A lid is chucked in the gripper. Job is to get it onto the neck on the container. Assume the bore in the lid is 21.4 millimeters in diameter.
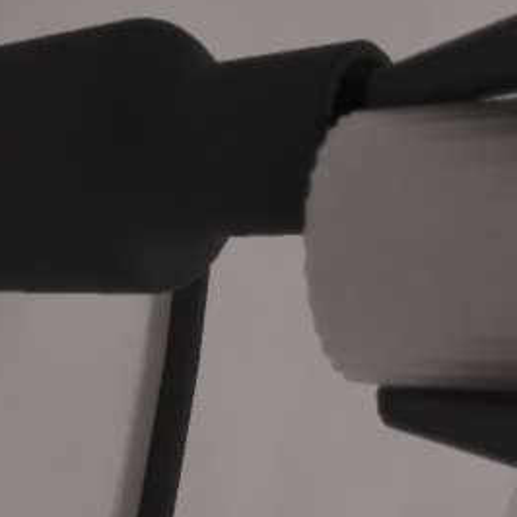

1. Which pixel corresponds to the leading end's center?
(361, 248)
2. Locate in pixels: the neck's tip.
(370, 136)
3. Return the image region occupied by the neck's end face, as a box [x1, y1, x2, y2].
[323, 43, 413, 229]
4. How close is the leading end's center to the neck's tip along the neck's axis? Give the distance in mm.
2.5 mm
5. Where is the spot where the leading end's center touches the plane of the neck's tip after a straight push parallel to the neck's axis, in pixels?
(337, 248)
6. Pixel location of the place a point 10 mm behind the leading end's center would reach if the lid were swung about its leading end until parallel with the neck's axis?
(462, 246)
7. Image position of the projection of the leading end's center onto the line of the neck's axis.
(393, 134)
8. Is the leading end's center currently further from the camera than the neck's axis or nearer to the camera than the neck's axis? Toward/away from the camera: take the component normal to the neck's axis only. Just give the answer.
nearer
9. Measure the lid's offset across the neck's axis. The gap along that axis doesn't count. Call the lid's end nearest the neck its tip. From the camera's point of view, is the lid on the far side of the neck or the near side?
The near side
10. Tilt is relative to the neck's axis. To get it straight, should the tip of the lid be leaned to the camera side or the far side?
Lean it 6° to the far side.
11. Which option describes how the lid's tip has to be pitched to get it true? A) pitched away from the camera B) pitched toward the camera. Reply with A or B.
A
